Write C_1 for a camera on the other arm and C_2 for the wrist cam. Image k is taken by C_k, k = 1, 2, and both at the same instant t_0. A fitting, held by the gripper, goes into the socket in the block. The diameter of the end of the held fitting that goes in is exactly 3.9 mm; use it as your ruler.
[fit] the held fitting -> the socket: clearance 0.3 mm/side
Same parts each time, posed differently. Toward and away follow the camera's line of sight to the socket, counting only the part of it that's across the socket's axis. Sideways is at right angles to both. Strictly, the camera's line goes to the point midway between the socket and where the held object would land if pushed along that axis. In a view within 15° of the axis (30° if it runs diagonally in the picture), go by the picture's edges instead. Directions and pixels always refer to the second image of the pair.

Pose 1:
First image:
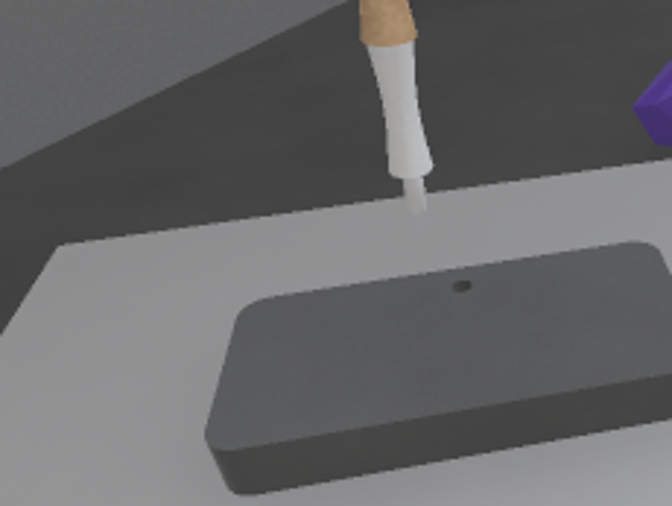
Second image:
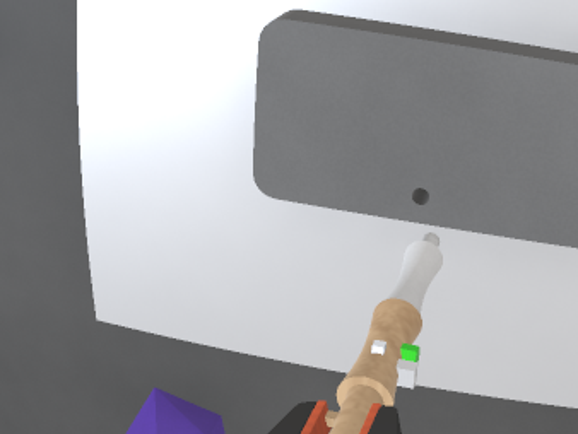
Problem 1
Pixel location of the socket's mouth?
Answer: (420, 196)
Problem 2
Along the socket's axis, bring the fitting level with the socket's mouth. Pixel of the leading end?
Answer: (443, 204)

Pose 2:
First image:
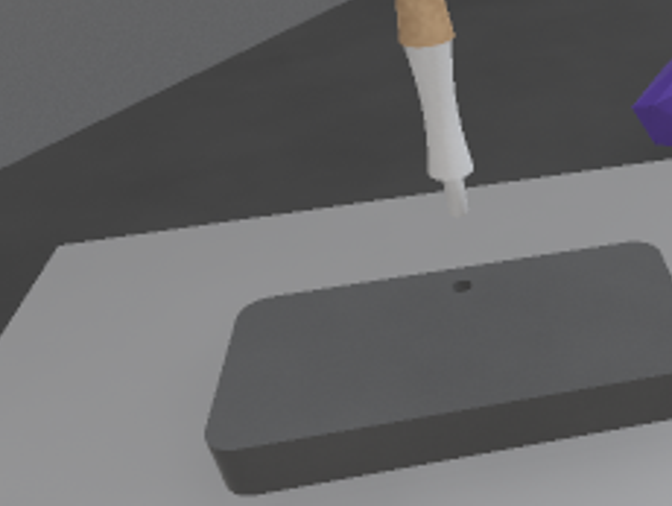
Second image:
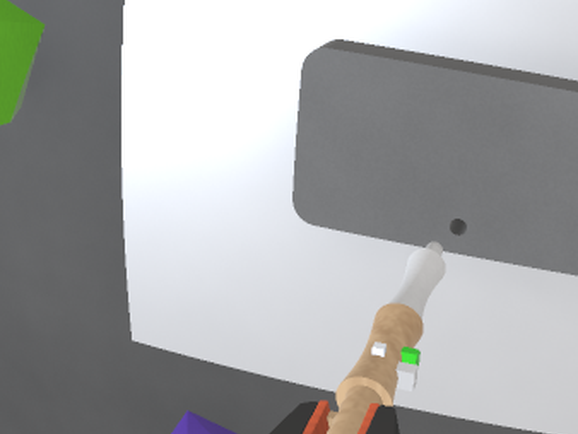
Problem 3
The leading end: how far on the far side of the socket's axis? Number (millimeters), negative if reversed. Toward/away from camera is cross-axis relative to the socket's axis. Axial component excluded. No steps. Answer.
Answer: -1.5
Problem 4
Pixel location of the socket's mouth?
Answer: (458, 227)
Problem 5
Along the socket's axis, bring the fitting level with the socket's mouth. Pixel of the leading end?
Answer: (450, 217)
